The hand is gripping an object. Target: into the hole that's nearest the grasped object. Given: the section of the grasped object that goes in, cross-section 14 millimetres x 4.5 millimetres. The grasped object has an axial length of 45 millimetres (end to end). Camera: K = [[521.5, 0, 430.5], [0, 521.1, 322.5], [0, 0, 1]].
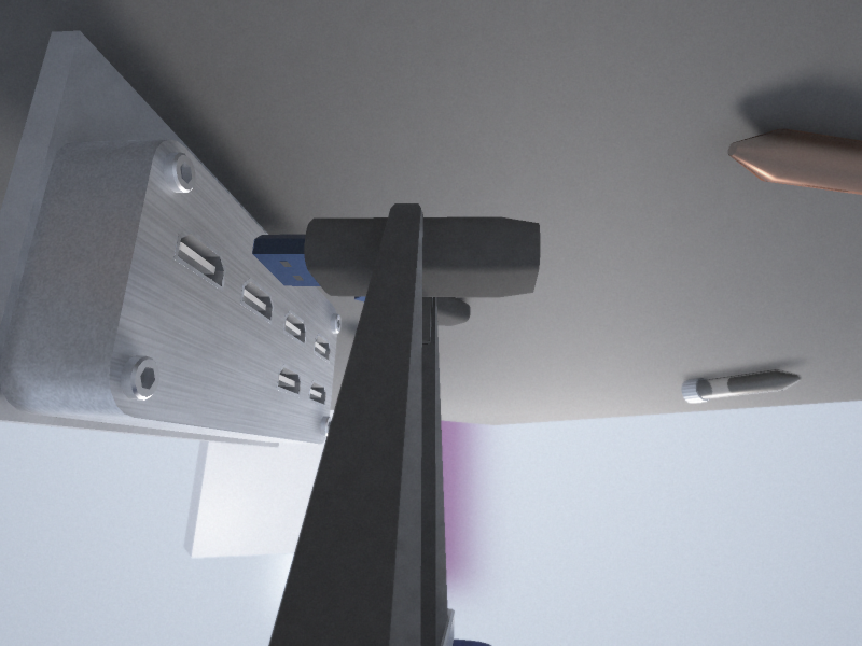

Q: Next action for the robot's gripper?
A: It's lined up and straight, so guide it straight in.
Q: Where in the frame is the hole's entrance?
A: (203, 259)
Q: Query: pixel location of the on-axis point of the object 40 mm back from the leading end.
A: (503, 259)
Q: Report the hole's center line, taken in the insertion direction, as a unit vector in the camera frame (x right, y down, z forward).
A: [-0.99, -0.01, 0.11]
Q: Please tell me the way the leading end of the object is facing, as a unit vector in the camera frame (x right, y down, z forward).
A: [-0.99, -0.01, 0.11]
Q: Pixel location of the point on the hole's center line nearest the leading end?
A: (270, 259)
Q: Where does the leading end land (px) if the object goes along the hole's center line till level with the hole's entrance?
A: (203, 259)
